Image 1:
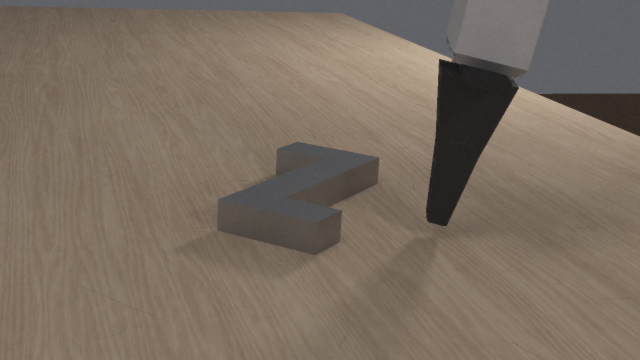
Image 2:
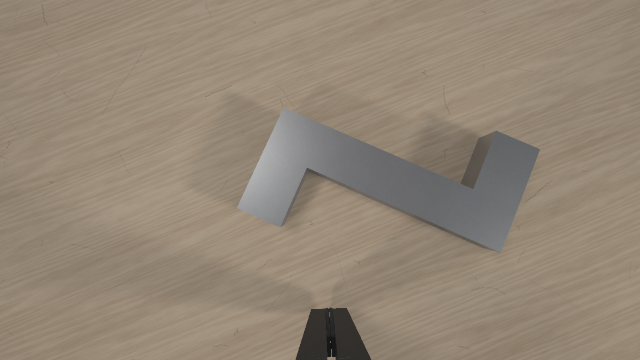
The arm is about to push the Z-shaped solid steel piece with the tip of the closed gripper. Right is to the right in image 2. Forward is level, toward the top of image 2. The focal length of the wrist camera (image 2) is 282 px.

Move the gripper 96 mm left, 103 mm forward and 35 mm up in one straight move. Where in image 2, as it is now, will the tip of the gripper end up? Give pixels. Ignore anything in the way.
(87, 78)

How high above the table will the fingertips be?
42 mm

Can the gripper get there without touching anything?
Yes
